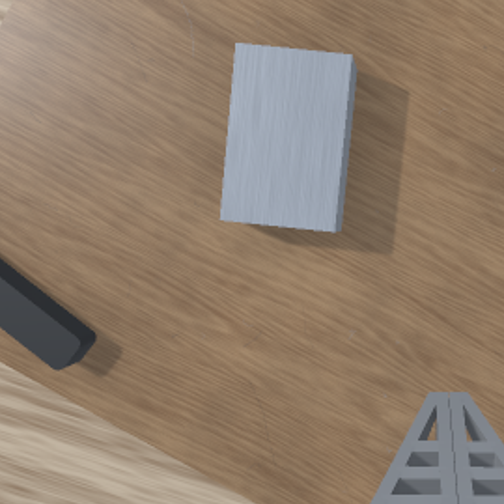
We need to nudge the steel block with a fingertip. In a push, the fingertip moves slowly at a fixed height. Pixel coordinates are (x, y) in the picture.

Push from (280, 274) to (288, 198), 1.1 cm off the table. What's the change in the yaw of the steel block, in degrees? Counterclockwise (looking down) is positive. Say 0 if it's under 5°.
0
